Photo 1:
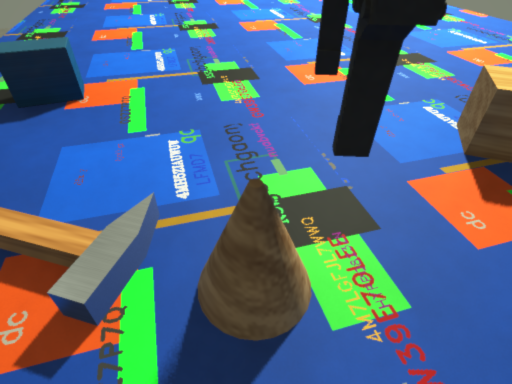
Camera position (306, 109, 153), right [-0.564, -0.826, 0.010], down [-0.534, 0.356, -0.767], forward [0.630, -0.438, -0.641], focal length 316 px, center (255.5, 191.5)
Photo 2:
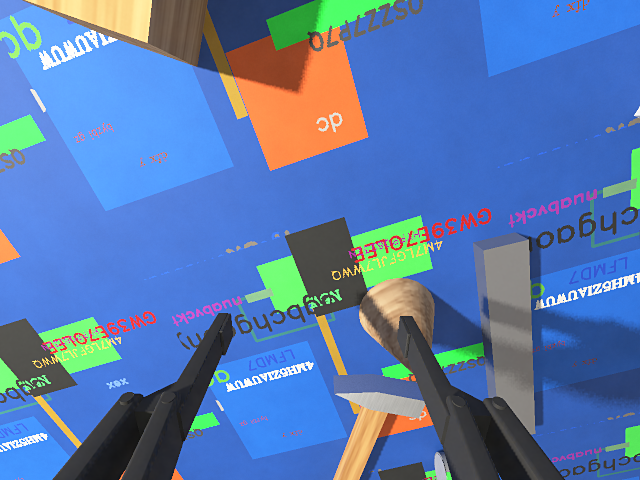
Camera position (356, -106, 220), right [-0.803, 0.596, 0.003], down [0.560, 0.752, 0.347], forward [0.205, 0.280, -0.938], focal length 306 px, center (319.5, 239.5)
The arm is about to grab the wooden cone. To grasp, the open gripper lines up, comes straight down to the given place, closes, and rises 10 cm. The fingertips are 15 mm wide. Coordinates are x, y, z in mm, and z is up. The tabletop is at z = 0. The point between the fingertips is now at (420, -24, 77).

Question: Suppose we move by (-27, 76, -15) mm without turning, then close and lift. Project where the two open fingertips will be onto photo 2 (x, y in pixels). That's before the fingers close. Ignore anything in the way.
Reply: (348, 369) and (488, 371)

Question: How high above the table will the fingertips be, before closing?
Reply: 62 mm

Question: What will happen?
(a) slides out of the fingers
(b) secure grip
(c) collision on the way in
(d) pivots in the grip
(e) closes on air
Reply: b
